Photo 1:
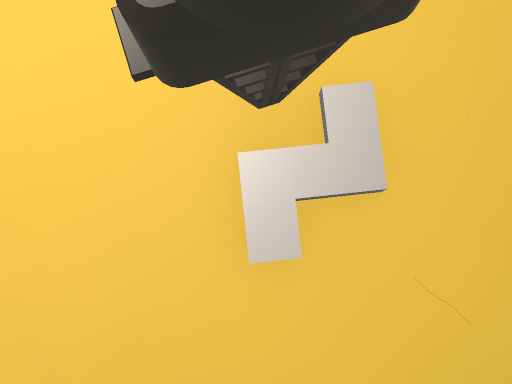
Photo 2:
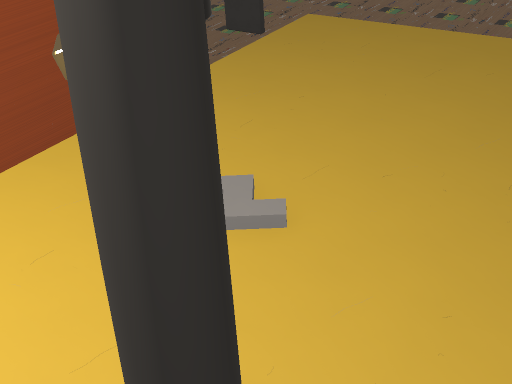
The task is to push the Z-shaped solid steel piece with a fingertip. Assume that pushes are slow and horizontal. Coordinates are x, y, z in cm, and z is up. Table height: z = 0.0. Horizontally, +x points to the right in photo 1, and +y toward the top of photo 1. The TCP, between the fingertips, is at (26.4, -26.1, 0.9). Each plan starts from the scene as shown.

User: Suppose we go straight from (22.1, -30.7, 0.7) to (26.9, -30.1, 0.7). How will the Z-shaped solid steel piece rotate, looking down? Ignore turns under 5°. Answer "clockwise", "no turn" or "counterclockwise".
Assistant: no turn

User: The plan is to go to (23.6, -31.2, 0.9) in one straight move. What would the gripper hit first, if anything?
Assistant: The Z-shaped solid steel piece

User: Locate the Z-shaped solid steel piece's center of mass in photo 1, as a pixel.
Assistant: (310, 172)

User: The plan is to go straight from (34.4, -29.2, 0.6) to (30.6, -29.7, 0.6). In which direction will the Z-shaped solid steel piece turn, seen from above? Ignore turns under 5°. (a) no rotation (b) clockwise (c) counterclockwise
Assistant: a

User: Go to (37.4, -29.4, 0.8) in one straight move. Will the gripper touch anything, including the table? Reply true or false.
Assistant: true

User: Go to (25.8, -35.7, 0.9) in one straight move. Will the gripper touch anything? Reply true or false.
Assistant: true
